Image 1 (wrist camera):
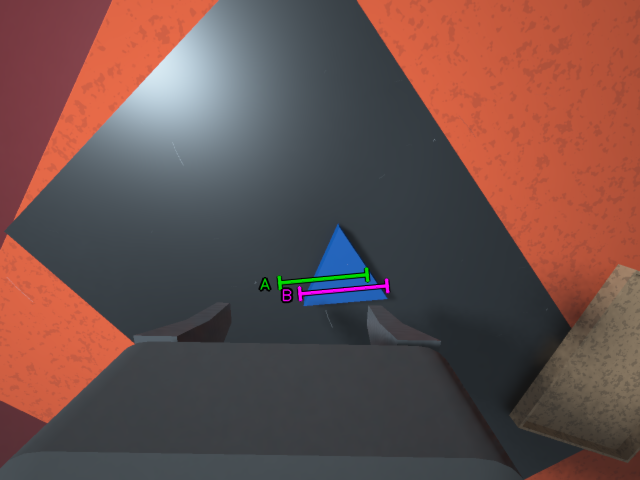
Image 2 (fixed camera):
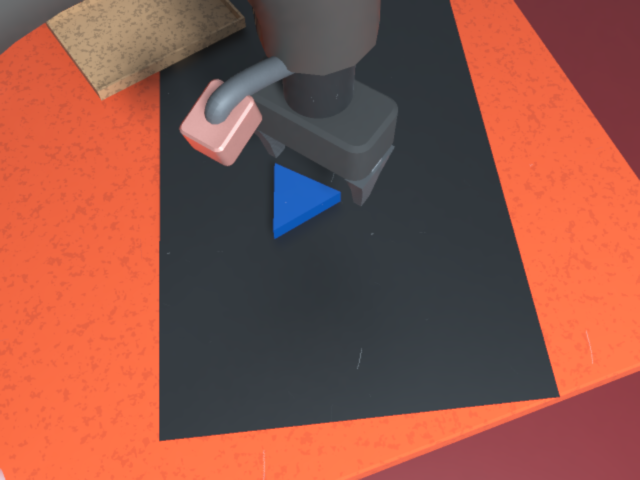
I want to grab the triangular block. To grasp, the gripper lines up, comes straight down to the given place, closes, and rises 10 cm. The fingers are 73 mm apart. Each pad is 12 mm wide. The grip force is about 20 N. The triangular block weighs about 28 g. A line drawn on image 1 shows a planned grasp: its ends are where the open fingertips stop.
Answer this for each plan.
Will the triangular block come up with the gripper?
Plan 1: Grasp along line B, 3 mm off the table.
Yes
